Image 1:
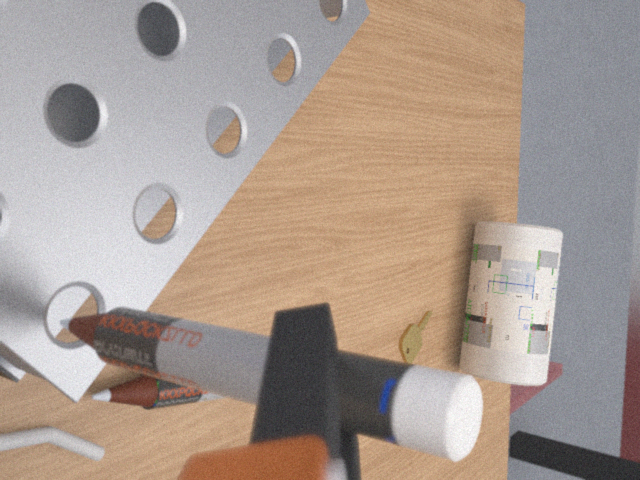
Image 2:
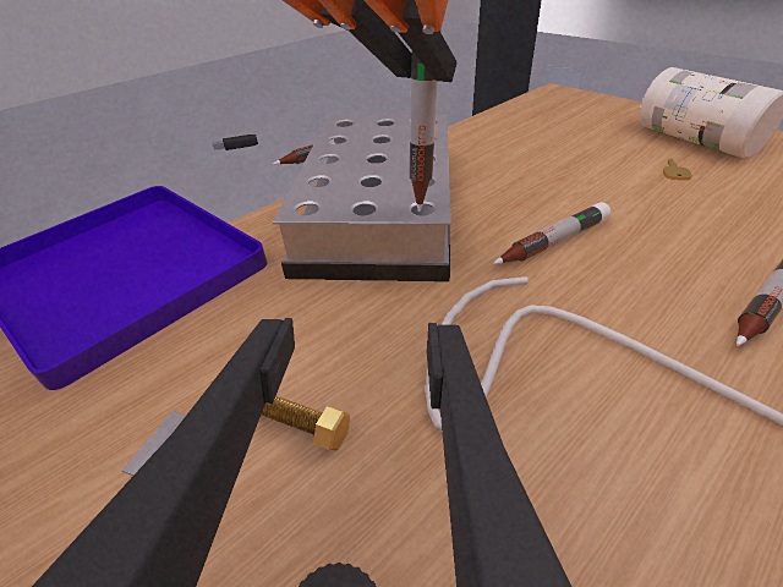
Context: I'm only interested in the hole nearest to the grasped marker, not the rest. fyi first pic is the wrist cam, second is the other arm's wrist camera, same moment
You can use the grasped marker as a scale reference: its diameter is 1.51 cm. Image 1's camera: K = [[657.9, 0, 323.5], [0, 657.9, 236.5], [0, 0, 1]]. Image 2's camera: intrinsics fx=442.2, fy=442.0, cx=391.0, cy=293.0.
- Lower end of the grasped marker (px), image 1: [61, 322]
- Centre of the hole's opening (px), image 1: [75, 315]
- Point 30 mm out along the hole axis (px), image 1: [140, 332]
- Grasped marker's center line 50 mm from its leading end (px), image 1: [187, 352]
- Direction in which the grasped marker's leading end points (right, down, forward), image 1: [-0.82, -0.07, 0.56]
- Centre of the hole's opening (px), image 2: [422, 208]
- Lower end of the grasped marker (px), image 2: [419, 211]
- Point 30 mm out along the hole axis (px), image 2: [422, 167]
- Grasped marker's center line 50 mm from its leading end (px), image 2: [422, 137]
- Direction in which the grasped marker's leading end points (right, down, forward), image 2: [0.00, 0.78, 0.62]
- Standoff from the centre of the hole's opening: 0.2 mm
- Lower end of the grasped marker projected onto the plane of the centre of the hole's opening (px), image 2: [419, 211]
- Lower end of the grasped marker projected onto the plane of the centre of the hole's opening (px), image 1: [61, 322]
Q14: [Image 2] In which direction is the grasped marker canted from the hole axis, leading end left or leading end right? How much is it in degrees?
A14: Left, 2.3°
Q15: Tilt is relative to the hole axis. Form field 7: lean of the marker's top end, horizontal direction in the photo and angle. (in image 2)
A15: Right, 2.3°
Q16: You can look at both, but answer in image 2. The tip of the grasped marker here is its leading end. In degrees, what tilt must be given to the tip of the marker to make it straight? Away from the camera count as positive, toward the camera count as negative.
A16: +2.7°
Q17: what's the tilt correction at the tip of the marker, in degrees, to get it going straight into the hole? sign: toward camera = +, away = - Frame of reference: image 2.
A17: -2.7°
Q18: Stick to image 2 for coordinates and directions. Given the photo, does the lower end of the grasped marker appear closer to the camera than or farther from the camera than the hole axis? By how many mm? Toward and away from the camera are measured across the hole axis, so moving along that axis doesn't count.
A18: Closer, 4.0 mm
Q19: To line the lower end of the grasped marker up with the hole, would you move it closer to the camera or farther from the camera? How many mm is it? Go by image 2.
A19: Farther, 4.0 mm
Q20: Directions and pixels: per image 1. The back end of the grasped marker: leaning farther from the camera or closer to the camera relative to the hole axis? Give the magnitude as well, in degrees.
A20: Farther, 3.1°
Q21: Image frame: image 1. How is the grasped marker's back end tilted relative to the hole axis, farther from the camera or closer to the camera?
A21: Farther
